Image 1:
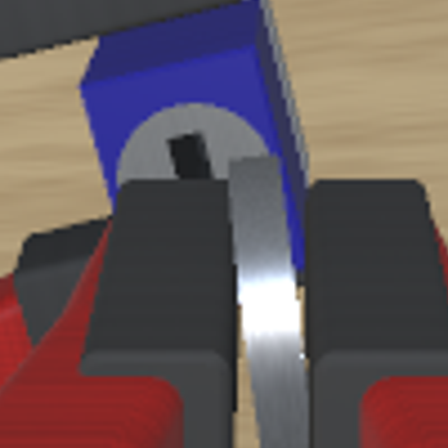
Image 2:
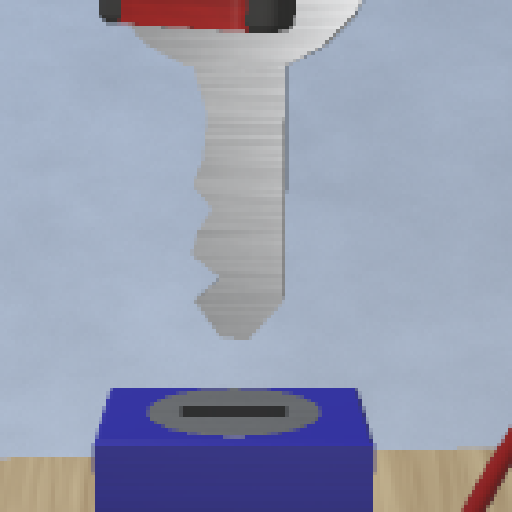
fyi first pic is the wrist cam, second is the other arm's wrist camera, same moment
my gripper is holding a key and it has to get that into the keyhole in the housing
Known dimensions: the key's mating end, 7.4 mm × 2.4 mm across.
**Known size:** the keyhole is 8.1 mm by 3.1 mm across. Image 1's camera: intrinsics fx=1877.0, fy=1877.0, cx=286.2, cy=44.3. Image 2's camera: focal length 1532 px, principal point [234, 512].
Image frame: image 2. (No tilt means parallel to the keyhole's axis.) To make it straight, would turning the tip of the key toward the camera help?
No
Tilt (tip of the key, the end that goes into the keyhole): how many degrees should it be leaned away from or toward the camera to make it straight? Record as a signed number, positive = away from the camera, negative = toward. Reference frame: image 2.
2.5°
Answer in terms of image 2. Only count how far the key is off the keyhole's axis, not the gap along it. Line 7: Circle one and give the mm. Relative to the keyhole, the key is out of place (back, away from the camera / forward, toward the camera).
Back, away from the camera, 5.8 mm
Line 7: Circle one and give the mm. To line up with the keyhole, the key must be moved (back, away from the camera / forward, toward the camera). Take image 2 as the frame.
Forward, toward the camera, 5.8 mm
